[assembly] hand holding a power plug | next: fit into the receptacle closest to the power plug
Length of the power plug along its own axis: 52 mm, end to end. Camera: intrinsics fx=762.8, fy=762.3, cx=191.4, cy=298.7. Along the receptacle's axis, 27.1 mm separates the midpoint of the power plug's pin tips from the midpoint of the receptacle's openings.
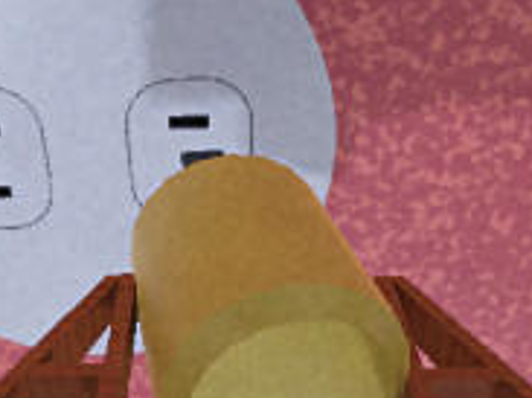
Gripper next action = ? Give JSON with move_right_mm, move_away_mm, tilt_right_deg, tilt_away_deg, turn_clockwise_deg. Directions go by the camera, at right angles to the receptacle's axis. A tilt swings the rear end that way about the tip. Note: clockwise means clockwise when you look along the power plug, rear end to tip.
{"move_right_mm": -1.7, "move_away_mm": 5.9, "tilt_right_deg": -10, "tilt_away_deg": 0, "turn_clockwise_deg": -2}
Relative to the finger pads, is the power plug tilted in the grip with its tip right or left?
Left
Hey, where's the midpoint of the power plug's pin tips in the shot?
(200, 192)
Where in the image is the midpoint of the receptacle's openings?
(190, 154)
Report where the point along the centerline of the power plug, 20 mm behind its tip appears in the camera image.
(227, 260)
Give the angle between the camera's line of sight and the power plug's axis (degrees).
29
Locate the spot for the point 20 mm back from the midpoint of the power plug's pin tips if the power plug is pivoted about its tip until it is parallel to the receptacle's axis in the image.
(202, 261)
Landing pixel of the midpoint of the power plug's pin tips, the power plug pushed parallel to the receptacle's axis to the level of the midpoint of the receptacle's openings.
(199, 124)
